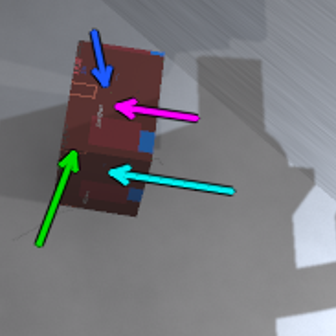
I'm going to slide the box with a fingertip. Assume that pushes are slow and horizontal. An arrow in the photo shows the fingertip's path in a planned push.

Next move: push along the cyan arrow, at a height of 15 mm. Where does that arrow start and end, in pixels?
From (231, 191) to (112, 172)

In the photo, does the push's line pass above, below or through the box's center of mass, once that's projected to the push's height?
Below it

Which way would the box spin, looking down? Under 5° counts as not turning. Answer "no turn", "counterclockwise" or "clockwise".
clockwise
